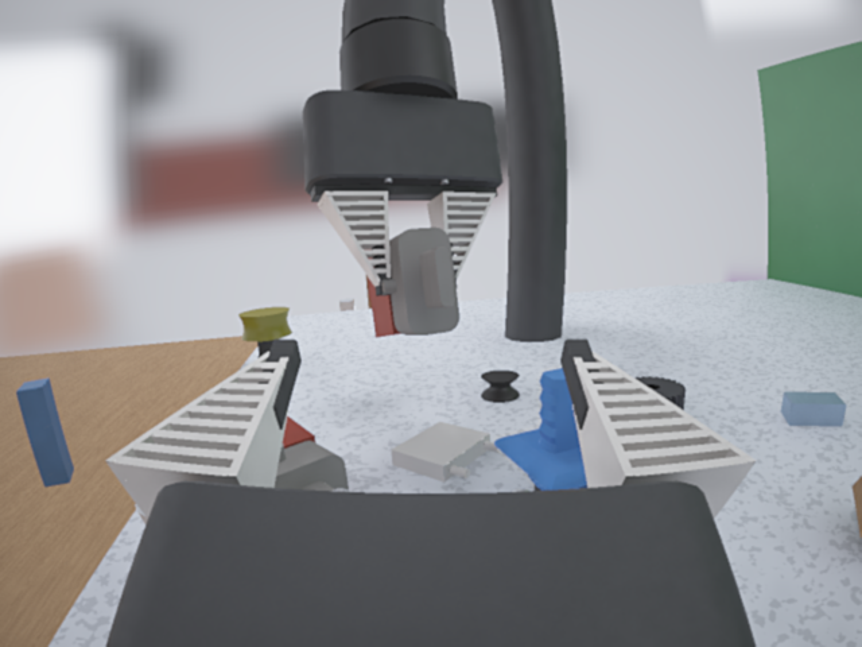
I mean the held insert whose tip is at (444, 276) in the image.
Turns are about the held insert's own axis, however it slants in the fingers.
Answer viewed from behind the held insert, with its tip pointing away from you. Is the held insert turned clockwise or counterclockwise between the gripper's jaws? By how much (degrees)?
Clockwise, 3°
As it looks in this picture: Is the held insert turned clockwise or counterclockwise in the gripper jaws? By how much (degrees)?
Counterclockwise, 3°
